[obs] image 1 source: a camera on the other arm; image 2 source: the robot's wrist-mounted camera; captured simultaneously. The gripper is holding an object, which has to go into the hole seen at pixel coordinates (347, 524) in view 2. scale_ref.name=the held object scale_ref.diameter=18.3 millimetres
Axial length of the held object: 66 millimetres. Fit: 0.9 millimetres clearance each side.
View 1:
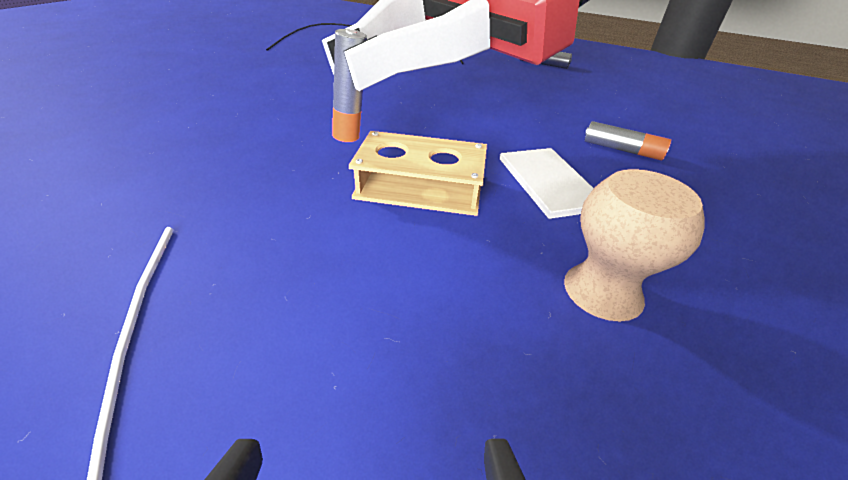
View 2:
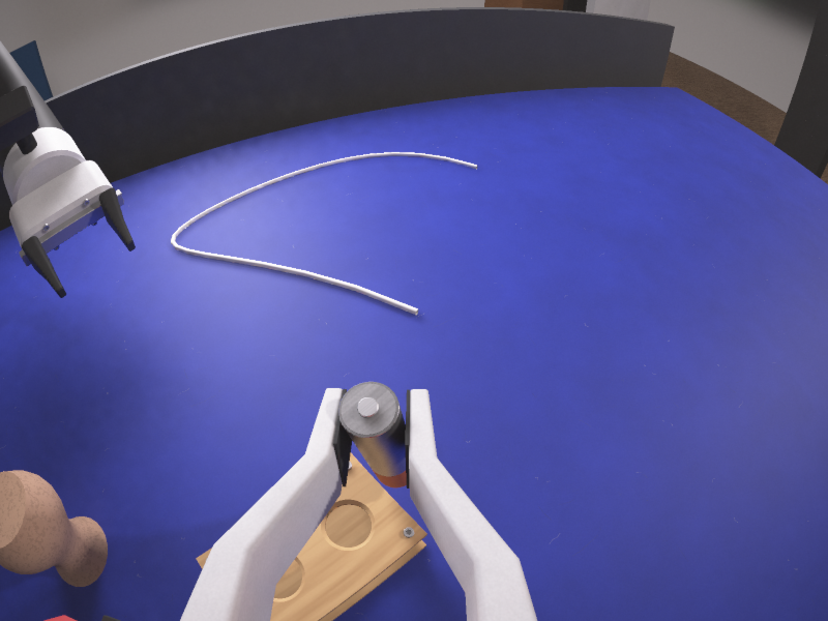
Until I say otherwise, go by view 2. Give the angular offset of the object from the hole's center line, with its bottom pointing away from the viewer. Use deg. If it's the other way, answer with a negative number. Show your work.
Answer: If it were straight, the object would be seen about 22° from end-on
It's seen about 17° from end-on
Its back end leans 22 - 17 = 5° toward the viewer, so its bottom points away from the viewer
Answer: 5
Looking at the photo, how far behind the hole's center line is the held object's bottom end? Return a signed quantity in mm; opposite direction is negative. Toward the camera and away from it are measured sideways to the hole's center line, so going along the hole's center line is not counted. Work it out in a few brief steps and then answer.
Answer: View 2: bottom at (396, 467), hole at (347, 524)
View 1: bottom at (345, 136), hole at (391, 149)
Let g be the gap along the axis, d the offset away from view 2's camera, and s the offset to the right in view 2
s ≈ 26.9 mm
In view 2 it looks 11.5 mm out along the axis: 0.28 g + 0.93 d - 0.23 s = 11.5
In view 1 it looks 9.1 mm out along the axis: 0.88 g - 0.37 d + 0.29 s = 9.1
Solving: g = 8.4 mm, d = 16.5 mm
Answer: 16.5
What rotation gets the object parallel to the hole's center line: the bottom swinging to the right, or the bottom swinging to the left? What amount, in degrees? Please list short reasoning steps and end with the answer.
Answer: Bottom at (396, 467)
50 mm back along its center line: (376, 426)
If it were straight, that would be at (390, 411)
The difference has a component of 17.3 px to the left
At about 3.05 px/mm, that's 17.3 / 3.05 = 5.7 mm
Its back end leans asin(5.7 / 50) = 7° that way, so its bottom points to the right
Answer: 7° left
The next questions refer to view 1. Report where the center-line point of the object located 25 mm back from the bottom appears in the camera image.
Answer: (347, 100)
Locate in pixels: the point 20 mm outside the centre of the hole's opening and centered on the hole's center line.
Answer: (391, 122)
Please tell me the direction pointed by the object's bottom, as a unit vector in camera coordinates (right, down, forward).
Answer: [-0.18, 0.74, 0.64]
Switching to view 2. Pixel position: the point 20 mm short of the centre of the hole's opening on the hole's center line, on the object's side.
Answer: (340, 511)
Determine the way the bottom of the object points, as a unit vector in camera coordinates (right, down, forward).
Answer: [0.08, 0.61, 0.79]
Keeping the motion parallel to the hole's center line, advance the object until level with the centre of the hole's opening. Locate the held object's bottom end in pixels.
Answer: (397, 474)
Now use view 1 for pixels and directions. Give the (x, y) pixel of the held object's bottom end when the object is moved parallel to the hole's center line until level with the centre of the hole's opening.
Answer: (347, 147)
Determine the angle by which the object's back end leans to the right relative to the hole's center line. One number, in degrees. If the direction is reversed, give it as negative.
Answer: 8
